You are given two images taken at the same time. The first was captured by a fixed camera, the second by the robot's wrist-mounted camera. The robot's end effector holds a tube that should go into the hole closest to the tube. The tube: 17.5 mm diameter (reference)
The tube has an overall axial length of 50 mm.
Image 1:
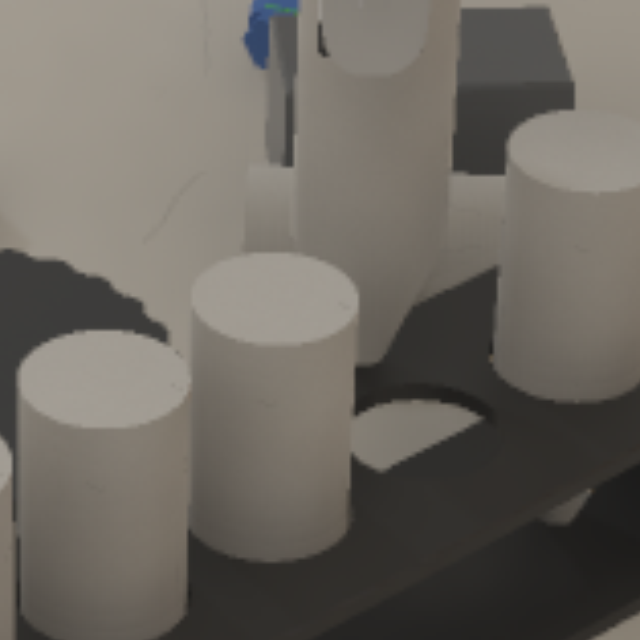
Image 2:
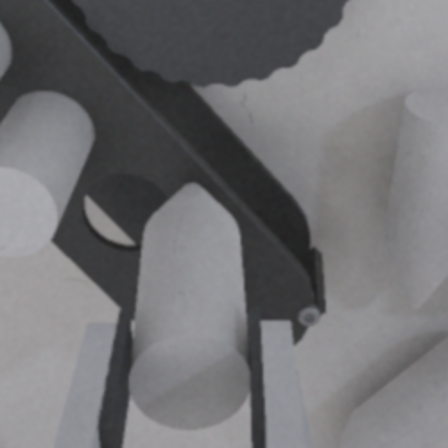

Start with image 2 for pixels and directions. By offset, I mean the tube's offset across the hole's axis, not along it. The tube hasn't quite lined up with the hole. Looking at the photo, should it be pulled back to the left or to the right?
It should be pulled back to the left.
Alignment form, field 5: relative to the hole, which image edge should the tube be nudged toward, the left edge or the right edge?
Left edge
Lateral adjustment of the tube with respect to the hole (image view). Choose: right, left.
Left
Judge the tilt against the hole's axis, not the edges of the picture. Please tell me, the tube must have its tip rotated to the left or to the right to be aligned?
To the right.
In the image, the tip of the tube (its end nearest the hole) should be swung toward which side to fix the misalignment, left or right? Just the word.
right
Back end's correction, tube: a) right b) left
b
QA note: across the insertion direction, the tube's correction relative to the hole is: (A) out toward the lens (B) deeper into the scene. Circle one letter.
B
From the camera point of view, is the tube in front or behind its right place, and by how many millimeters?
In front, 8.9 mm
